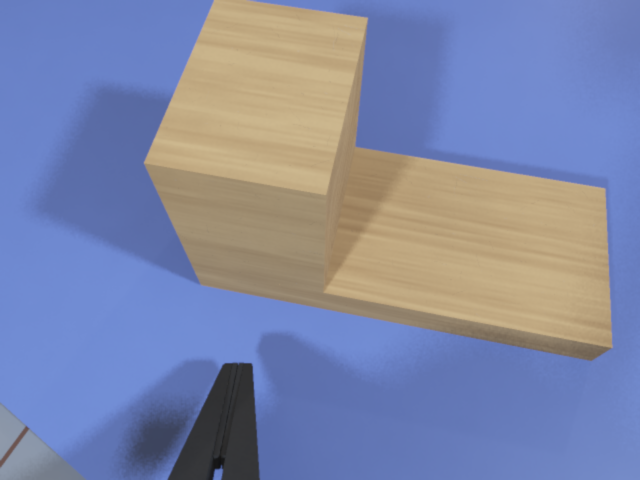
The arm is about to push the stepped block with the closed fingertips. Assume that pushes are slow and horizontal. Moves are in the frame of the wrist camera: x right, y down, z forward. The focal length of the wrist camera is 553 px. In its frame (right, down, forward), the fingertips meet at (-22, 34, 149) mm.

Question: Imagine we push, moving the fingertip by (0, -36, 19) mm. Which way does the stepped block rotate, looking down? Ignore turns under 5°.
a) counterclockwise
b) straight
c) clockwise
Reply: c

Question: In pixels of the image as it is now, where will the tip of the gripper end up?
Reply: (247, 236)

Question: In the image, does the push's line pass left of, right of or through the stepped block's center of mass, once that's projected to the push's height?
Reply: Left of it
